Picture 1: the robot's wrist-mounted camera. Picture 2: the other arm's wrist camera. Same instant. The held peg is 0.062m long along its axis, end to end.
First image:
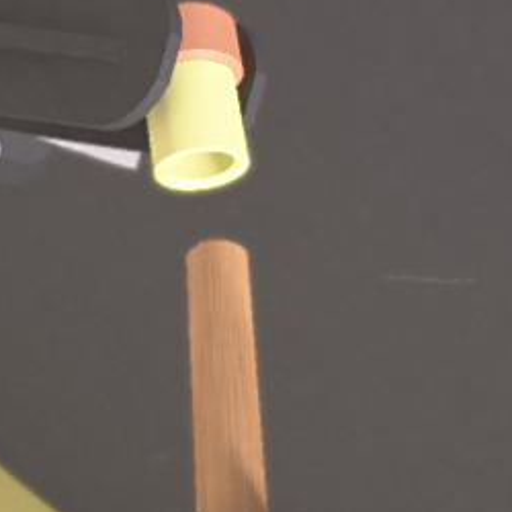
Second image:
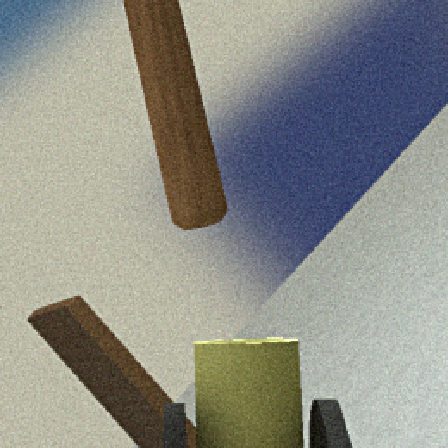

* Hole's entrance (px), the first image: (201, 168)
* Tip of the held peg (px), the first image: (216, 249)
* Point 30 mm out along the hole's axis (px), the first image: (232, 368)
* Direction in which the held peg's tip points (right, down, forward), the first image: [-0.04, -0.80, 0.59]
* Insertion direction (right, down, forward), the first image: [-0.13, -0.89, 0.44]
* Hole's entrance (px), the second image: (246, 341)
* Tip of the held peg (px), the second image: (202, 225)
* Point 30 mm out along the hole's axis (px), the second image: (237, 115)
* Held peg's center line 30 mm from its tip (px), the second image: (156, 25)
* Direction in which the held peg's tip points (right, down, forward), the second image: [0.22, 0.94, -0.26]
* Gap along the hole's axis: 16 mm
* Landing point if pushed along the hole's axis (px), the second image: (206, 340)
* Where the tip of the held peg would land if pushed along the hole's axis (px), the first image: (200, 146)
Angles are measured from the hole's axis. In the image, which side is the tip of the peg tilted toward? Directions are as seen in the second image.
Right
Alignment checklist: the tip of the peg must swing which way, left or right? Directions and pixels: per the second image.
left
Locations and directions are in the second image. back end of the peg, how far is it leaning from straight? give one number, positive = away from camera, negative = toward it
+3°
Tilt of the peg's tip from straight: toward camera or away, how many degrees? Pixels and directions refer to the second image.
Toward, 3°
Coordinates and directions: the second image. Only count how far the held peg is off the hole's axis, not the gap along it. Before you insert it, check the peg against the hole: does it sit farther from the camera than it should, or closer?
Farther
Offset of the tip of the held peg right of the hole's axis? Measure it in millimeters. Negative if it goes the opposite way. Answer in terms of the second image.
-5
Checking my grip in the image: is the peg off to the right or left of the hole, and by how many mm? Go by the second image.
Left, 5 mm
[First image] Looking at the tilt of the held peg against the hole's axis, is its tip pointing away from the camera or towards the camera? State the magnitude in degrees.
Away, 11°
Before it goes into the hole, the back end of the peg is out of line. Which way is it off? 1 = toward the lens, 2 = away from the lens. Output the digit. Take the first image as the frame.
1
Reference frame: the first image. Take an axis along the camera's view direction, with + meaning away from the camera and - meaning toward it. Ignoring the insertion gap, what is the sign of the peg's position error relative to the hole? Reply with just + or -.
-
